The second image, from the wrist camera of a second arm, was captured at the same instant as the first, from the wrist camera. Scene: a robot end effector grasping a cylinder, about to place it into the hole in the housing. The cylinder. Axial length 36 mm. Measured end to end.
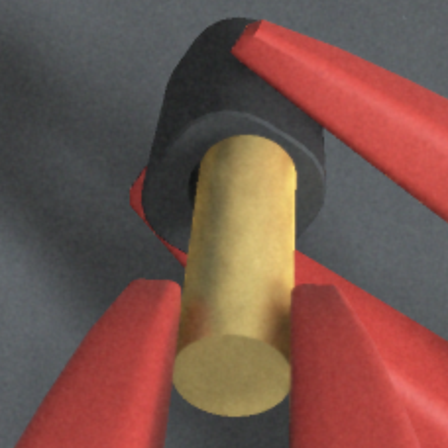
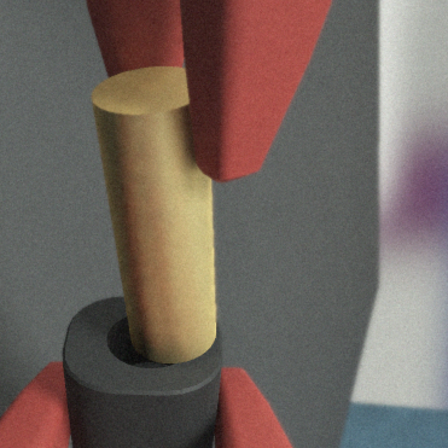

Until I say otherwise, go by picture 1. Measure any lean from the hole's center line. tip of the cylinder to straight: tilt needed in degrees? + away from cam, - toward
+7°
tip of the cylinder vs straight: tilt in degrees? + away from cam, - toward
-7°
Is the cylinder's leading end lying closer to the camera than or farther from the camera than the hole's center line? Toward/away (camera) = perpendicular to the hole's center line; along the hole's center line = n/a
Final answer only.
closer
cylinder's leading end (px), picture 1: [247, 175]
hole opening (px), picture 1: [235, 190]
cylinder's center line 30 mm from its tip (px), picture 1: [235, 334]
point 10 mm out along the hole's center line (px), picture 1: [232, 230]
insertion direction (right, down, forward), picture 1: [0.03, -0.55, 0.83]
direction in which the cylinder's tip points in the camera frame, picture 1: [0.04, -0.64, 0.76]
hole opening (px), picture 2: [150, 338]
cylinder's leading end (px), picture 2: [173, 333]
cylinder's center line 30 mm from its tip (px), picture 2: [154, 144]
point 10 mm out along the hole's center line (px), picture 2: [151, 284]
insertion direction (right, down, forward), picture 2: [0.00, 0.74, 0.67]
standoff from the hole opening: 0.9 mm
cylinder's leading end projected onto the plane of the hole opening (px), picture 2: [173, 337]
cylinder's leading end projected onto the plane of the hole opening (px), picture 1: [247, 171]
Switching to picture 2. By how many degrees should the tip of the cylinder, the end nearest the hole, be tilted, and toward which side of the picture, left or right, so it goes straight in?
6° to the left
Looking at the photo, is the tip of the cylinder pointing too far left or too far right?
It's pointing too far right.
